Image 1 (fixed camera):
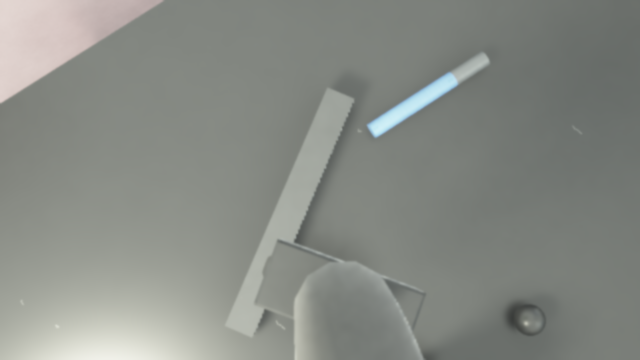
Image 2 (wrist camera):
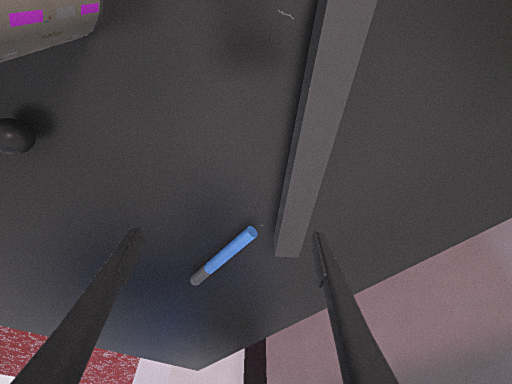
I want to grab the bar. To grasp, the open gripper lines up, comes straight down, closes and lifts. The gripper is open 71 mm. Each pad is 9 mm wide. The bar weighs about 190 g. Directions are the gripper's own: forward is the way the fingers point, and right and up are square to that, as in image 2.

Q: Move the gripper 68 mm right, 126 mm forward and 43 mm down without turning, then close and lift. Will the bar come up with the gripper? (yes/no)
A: yes

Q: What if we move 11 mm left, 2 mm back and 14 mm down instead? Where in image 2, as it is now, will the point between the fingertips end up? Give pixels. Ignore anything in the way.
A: (203, 258)

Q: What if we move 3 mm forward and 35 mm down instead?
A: (231, 275)

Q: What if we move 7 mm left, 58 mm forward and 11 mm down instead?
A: (225, 176)

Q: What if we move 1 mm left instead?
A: (225, 235)

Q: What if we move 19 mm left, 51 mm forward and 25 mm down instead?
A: (207, 198)

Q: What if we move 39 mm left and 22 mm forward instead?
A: (152, 199)

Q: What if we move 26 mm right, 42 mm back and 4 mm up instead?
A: (306, 343)

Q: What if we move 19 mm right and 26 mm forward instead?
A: (269, 196)
